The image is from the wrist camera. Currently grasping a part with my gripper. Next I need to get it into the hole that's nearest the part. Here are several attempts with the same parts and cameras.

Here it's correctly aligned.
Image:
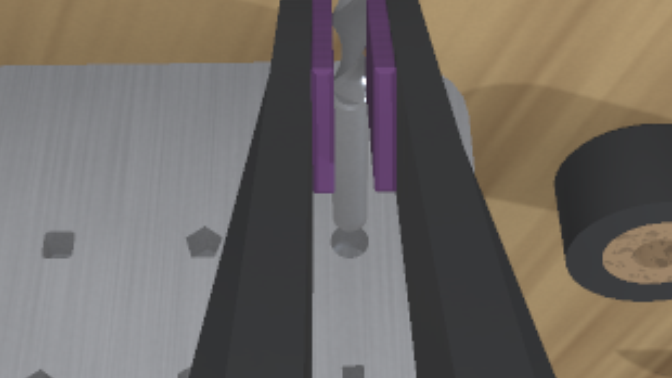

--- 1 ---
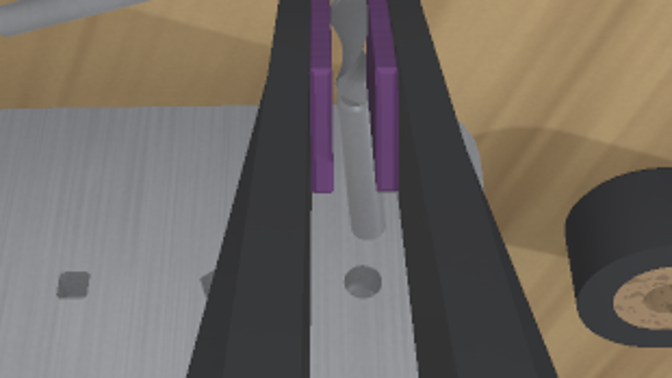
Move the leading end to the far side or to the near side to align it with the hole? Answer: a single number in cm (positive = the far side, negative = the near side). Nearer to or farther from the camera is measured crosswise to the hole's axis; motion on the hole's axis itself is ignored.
-0.13

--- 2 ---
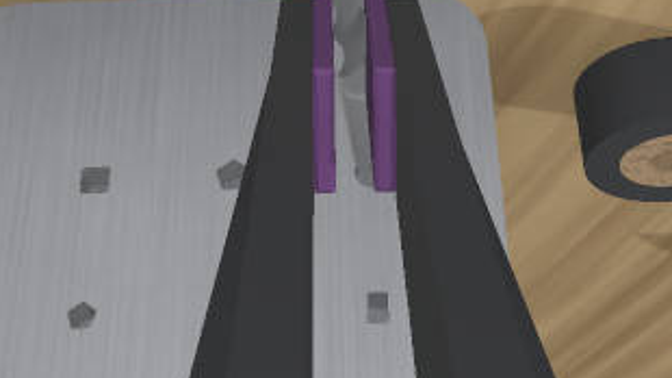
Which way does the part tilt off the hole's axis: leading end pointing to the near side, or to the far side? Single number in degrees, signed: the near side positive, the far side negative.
-8
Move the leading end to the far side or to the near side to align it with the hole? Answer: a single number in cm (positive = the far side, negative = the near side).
0.17

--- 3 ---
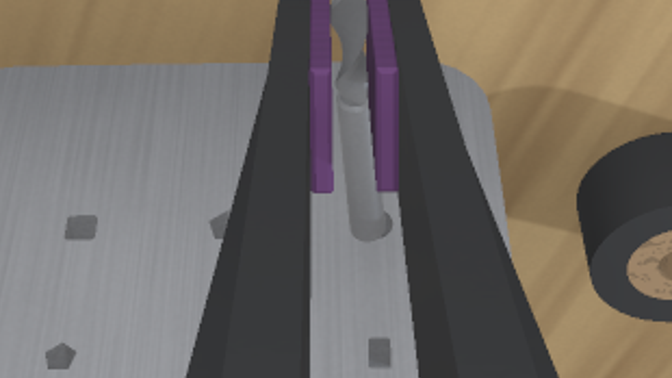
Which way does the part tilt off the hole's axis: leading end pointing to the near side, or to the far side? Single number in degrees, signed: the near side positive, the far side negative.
-4
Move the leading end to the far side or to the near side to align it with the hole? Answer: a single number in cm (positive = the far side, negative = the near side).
0.35

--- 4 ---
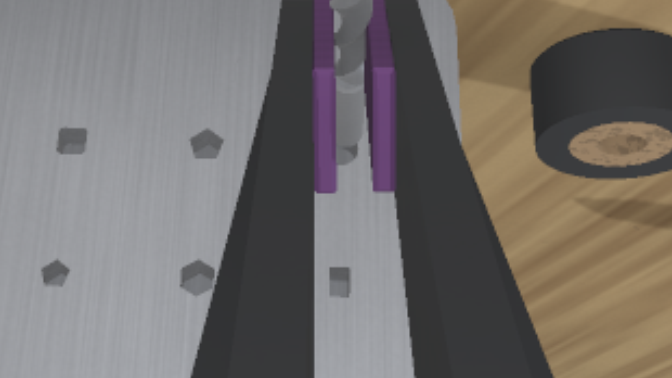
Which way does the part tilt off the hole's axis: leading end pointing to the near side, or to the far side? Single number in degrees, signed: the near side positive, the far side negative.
-10
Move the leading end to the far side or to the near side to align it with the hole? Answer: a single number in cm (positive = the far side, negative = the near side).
0.32

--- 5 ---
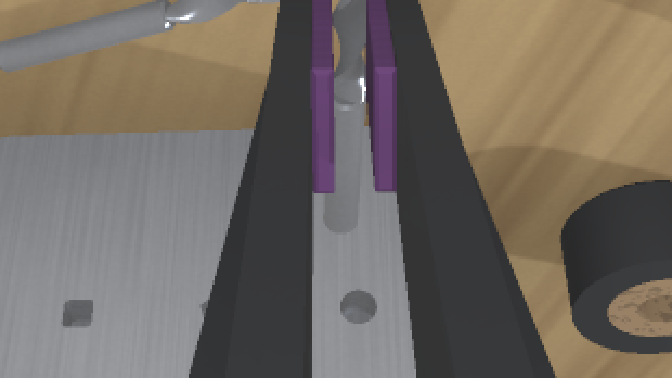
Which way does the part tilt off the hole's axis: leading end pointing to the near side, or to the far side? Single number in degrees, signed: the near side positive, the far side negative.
0
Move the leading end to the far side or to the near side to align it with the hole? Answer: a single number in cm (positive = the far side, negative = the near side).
-0.23

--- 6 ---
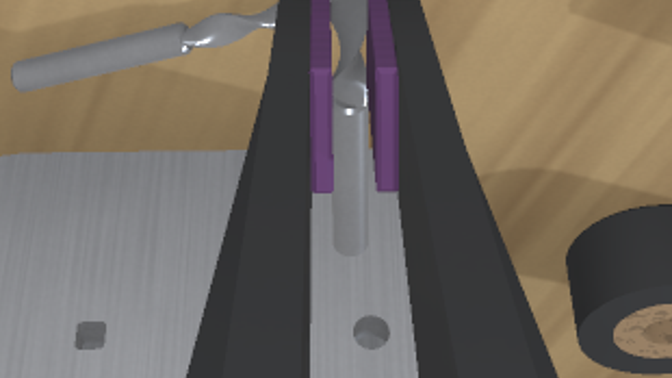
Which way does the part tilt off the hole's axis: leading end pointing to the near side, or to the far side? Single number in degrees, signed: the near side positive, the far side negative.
7
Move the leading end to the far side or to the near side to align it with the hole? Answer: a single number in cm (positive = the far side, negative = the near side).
-0.07

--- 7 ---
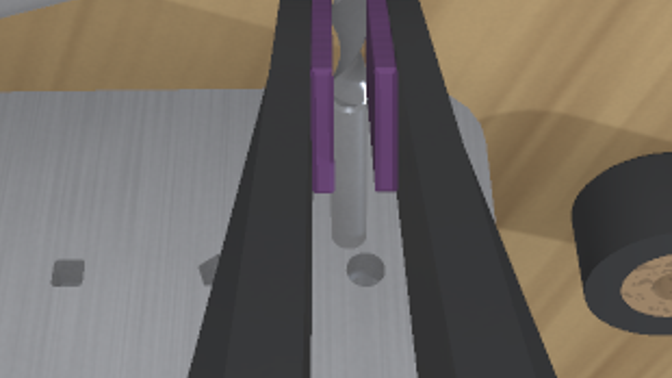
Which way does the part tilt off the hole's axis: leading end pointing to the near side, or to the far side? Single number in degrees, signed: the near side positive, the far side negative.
3
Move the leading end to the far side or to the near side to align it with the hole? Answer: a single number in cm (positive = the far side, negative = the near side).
-0.16
